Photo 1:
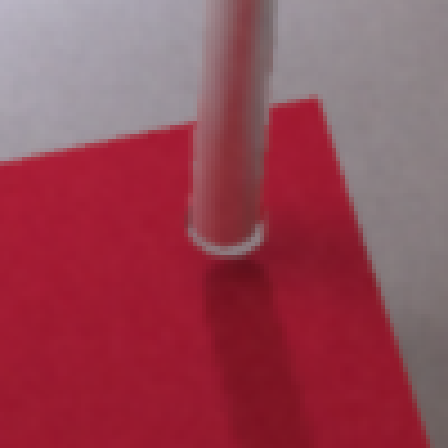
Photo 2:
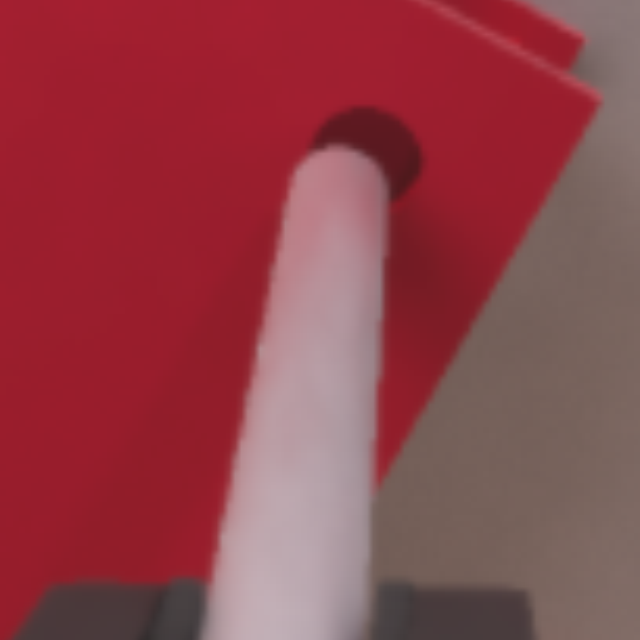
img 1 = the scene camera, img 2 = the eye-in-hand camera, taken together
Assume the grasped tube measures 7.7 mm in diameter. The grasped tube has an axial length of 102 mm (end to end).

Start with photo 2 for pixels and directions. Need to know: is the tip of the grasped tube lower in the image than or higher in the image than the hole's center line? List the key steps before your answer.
Tip at (338, 194), hole at (364, 163)
Gap along the axis ≈ 4.1 mm
Pushed straight in, it lands at (341, 183)
Its miss has a component of 19.6 px toward the bottom of the picture
Scale that way ≈ 12.26 px/mm
Offset = 19.6 / 12.26 = 1.6 mm
So: lower
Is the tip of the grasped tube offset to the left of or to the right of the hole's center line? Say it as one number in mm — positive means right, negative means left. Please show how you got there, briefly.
Tip at (338, 194), hole at (364, 163)
Gap along the axis ≈ 4.1 mm
Pushed straight in, it lands at (341, 183)
Its miss has a component of 23.3 px left
Scale that way ≈ 12.54 px/mm
Offset = 23.3 / 12.54 = 1.9 mm
So: -1.9
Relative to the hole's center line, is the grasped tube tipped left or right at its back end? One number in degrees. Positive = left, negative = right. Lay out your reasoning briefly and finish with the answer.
Tip at (338, 194)
50 mm back along its center line: (309, 430)
If it were straight, that would be at (288, 388)
The difference has a component of 19.8 px right
At about 17.3 px/mm, that's 19.8 / 17.3 = 1.1 mm
Its back end leans asin(1.1 / 50) = 1° that way, so its tip points left
So: -1
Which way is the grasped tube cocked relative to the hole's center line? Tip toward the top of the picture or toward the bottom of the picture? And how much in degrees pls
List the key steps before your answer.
Tip at (338, 194)
50 mm back along its center line: (309, 430)
If it were straight, that would be at (288, 388)
The difference has a component of 42.3 px toward the bottom of the picture
At about 16.52 px/mm, that's 42.3 / 16.52 = 2.6 mm
Its back end leans asin(2.6 / 50) = 3° that way, so its tip points toward the top of the picture
So: up, 3°
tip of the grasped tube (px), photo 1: (224, 217)
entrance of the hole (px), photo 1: (227, 219)
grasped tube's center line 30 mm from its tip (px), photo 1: (236, 65)
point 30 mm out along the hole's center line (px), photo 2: (343, 257)
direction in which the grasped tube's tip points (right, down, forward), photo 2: [-0.01, -0.28, 0.96]
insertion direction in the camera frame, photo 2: [0.01, -0.23, 0.97]
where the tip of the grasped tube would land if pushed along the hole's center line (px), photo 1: (225, 238)
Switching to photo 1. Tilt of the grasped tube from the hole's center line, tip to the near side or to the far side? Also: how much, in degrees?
far side, 1°
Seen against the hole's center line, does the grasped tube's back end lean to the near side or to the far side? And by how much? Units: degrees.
near side, 1°
